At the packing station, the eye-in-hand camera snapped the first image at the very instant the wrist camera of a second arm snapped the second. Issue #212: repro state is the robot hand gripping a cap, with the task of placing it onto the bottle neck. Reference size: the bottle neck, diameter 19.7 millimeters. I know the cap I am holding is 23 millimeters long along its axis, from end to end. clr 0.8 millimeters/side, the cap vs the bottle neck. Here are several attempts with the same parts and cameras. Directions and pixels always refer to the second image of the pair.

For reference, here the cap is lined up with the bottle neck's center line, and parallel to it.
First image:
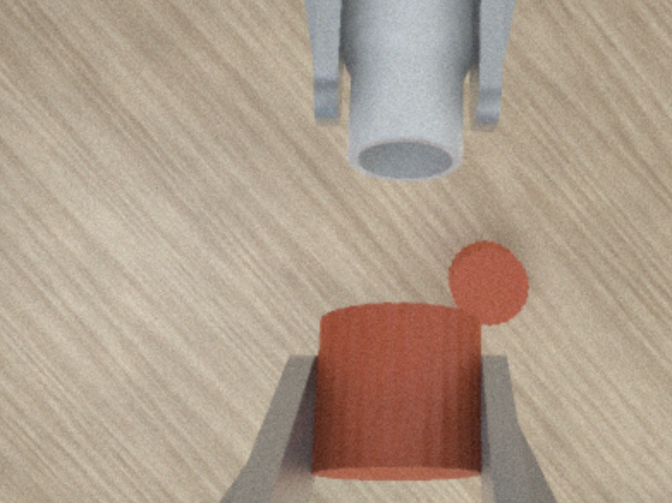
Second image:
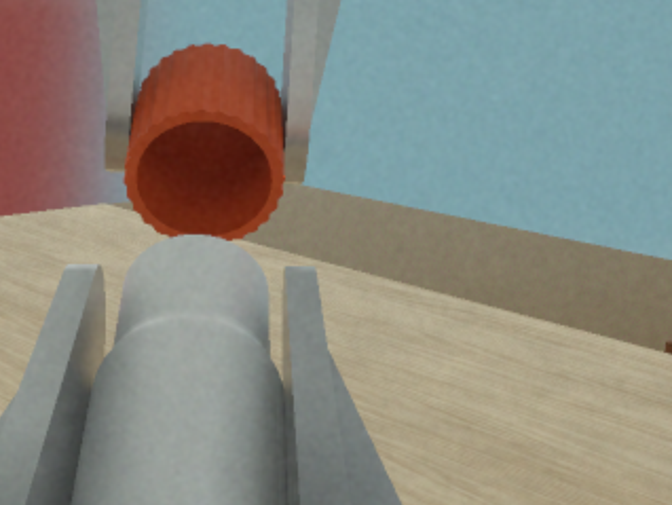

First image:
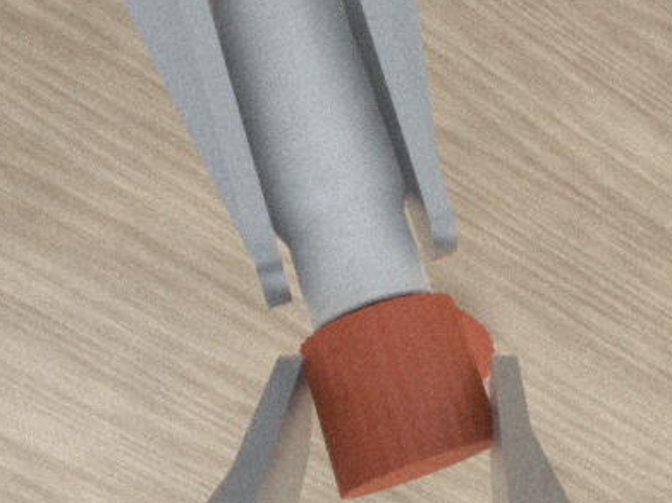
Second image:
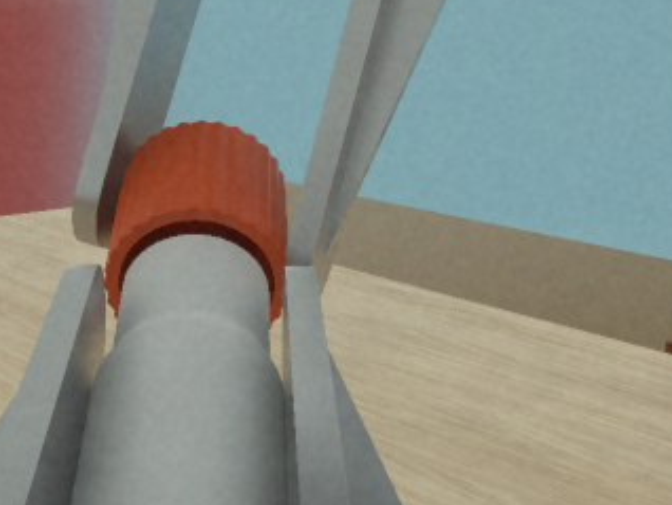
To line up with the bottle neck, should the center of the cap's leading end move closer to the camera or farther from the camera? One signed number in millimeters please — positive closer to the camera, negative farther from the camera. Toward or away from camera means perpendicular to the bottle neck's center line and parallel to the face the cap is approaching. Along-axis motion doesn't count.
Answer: -0.3
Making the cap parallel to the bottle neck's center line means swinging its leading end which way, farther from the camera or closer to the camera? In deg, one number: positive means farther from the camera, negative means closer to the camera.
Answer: 0
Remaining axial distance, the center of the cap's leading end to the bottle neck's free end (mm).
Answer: 1.3 mm
